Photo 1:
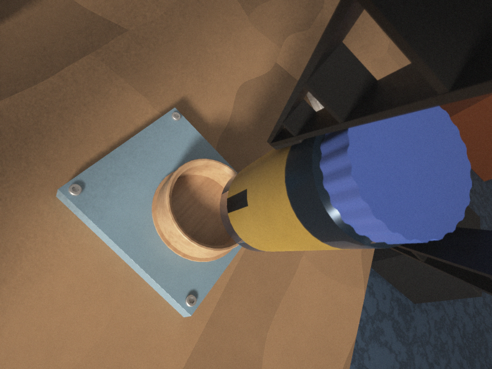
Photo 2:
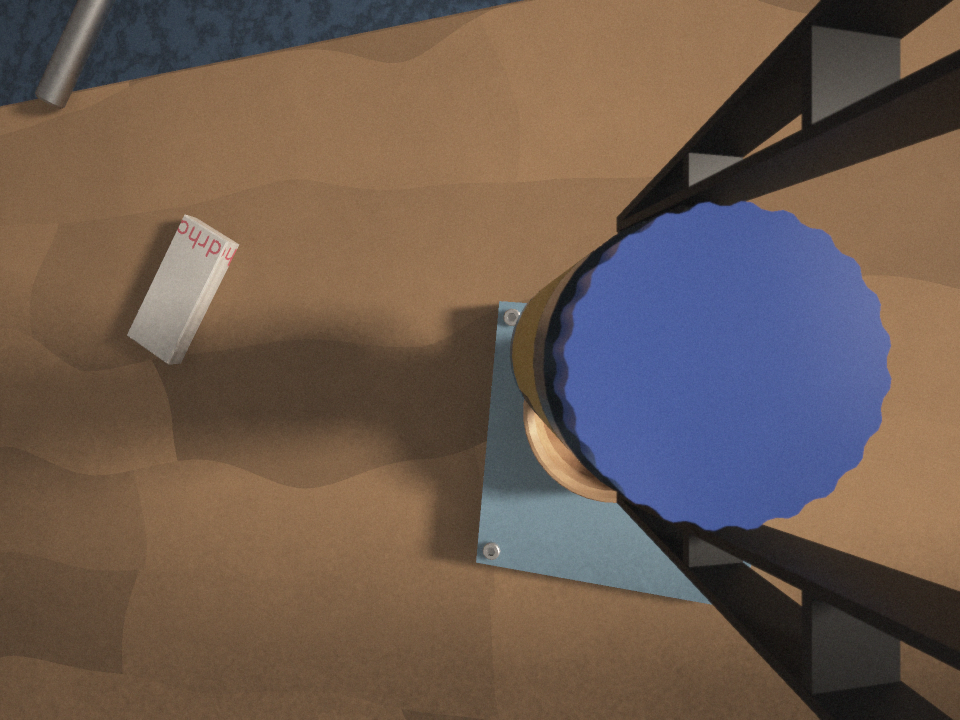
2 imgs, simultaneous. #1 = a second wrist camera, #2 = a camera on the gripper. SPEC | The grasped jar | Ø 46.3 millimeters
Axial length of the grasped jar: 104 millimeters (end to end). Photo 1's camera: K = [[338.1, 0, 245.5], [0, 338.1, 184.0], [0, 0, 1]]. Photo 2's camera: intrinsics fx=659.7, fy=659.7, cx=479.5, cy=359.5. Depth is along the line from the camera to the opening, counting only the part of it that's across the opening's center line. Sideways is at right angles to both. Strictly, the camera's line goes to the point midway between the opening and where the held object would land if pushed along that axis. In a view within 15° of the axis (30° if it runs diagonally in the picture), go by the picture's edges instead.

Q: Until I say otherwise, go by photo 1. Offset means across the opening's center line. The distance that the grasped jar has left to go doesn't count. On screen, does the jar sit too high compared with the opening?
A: No

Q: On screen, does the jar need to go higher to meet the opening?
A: Yes

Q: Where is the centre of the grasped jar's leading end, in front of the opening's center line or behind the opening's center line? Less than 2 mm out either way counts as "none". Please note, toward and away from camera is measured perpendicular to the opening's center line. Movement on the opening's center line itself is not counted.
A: behind

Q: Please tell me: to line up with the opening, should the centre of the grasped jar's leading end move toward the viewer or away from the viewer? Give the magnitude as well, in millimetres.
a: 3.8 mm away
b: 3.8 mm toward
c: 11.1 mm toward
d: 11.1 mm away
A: c

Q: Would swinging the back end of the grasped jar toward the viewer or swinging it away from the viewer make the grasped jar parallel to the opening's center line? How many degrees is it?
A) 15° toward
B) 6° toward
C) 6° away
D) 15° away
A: D

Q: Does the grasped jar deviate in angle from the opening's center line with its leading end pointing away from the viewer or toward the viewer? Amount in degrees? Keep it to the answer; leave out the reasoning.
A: 15° away

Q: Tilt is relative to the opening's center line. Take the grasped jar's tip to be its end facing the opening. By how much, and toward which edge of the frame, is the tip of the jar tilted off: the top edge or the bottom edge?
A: 4° toward the top edge
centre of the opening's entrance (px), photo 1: (213, 202)
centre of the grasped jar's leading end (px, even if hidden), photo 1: (259, 208)
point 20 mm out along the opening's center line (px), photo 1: (231, 190)
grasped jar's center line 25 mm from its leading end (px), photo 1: (279, 202)
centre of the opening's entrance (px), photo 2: (610, 414)
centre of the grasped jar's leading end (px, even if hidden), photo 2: (588, 353)
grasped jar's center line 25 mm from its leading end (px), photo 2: (606, 354)
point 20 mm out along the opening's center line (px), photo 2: (605, 420)
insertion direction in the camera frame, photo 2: [0.26, -0.01, 0.97]
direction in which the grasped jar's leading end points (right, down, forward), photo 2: [-0.01, -0.03, 1.00]
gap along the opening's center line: 17.5 mm
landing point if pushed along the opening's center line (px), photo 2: (594, 353)
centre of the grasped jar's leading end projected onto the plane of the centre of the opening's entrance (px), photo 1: (242, 218)
